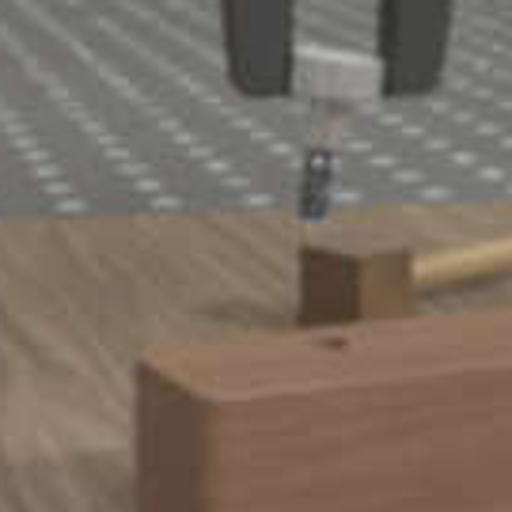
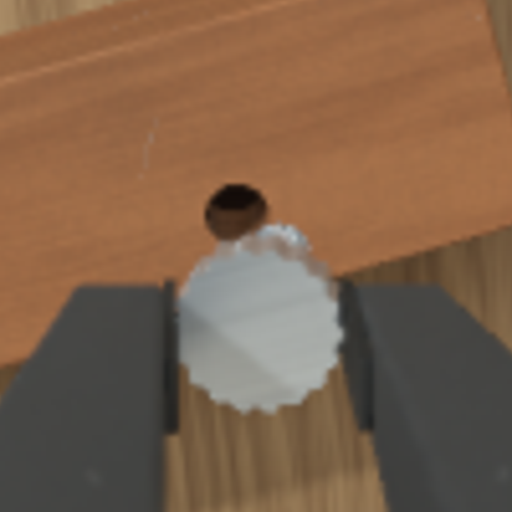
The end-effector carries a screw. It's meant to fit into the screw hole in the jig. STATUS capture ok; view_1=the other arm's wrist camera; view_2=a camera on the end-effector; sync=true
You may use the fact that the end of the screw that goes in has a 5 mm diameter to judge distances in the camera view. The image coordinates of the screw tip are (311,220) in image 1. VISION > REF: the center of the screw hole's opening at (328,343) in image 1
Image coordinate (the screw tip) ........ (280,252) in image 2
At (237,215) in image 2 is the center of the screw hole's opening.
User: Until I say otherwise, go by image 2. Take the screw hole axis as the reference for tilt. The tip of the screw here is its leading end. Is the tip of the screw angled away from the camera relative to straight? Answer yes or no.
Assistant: yes

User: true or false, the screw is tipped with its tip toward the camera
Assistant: false

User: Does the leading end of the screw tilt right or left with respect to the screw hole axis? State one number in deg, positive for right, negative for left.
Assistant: 7

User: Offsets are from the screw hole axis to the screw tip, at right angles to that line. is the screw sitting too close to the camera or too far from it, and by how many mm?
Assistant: too close to the camera, 1 mm

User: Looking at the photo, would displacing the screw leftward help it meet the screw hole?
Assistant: Yes
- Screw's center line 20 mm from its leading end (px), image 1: (336,64)
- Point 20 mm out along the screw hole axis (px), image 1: (331,193)
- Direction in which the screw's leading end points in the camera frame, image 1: [-0.14, 0.94, 0.31]
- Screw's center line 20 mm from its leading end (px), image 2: (258,327)
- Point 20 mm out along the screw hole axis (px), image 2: (246,282)
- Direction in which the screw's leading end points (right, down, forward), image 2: [0.13, -0.18, 0.98]
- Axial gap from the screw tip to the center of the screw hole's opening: 17 mm
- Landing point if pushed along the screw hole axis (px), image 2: (270,198)
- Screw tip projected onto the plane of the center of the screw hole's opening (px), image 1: (309,346)

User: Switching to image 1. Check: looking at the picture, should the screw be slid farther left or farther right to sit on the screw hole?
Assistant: Farther right

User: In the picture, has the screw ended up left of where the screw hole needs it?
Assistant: Yes

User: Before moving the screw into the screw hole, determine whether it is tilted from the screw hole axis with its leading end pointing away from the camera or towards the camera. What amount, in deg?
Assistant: Towards, 1 degree
